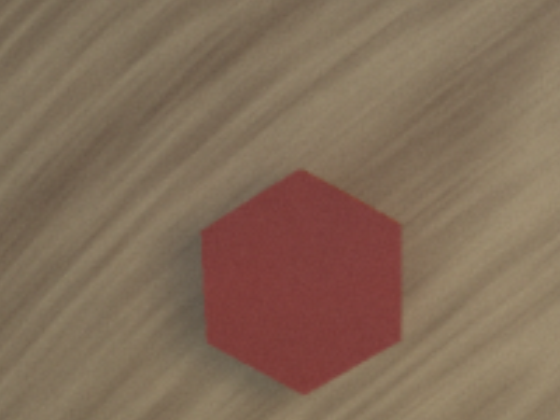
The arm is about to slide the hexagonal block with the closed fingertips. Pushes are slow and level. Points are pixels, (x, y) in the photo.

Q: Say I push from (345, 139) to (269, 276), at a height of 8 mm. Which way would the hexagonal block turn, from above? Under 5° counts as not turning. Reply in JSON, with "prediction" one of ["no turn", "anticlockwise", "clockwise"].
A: {"prediction": "anticlockwise"}
